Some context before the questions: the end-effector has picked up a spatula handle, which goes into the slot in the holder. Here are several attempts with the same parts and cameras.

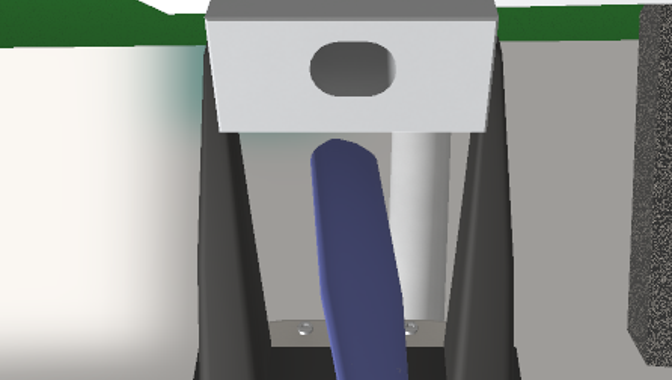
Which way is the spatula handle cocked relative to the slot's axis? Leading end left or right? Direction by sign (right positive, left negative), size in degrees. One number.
-5

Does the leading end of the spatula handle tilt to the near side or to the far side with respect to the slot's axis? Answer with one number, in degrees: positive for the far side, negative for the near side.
1
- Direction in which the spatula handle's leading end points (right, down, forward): [-0.09, -0.62, 0.78]

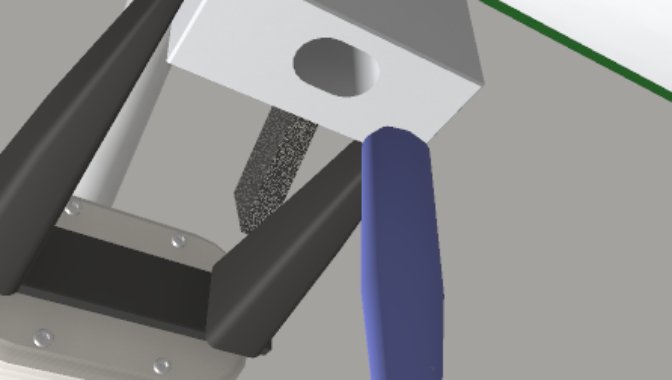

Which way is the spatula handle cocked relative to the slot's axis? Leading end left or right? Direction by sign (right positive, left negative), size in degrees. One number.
3

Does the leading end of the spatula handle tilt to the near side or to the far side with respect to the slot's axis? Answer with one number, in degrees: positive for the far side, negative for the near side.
11
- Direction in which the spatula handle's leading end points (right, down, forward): [0.00, -0.65, 0.76]
